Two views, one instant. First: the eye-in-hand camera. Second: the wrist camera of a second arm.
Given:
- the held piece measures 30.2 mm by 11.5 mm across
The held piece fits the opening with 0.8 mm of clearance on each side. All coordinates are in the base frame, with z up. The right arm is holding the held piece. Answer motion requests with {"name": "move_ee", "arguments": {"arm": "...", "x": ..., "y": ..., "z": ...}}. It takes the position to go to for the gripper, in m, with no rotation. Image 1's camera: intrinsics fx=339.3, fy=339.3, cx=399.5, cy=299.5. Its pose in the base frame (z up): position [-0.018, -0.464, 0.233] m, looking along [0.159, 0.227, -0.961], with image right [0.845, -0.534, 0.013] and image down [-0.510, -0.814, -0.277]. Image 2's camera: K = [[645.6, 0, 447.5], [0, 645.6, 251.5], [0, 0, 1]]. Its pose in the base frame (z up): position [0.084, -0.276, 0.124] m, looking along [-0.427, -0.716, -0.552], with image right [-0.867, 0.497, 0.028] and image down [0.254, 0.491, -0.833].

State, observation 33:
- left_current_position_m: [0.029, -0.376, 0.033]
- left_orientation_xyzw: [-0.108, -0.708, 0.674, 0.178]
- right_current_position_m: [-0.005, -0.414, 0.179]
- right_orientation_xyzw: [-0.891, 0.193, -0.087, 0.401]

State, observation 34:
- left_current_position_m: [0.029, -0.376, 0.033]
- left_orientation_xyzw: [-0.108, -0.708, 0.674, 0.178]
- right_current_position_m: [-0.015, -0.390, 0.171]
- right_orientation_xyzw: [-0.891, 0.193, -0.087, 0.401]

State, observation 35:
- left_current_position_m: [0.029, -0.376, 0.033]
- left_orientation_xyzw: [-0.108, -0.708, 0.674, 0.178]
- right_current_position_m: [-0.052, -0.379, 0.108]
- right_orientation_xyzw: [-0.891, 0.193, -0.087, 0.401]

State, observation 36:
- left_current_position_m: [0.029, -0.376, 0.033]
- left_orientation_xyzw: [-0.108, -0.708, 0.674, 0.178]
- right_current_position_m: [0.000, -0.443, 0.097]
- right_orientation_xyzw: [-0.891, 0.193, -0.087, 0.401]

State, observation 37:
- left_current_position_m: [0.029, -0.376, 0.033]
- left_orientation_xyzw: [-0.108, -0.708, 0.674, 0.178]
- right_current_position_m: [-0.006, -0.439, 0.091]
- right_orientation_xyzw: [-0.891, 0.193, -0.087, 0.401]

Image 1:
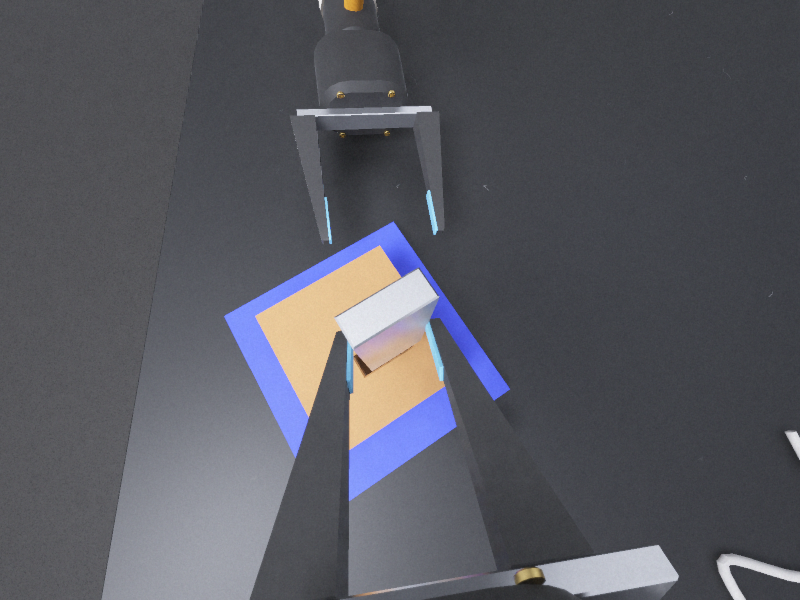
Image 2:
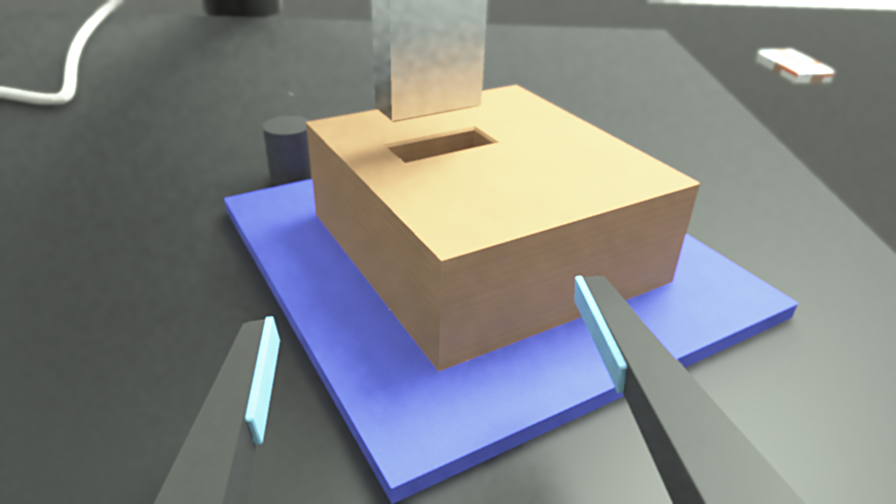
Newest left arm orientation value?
[-0.108, -0.708, 0.674, 0.178]

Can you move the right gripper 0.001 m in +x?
{"name": "move_ee", "arguments": {"arm": "right", "x": -0.005, "y": -0.439, "z": 0.091}}

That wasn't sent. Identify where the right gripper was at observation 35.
[-0.052, -0.379, 0.108]

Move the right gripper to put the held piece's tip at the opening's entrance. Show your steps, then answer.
Now at [-0.006, -0.439, 0.091]
Move by [-0.004, 0.002, -0.012]
x: -0.006 - 0.004 = -0.010
y: -0.439 + 0.002 = -0.437
z: 0.091 - 0.012 = 0.079
=> {"name": "move_ee", "arguments": {"arm": "right", "x": -0.010, "y": -0.437, "z": 0.079}}
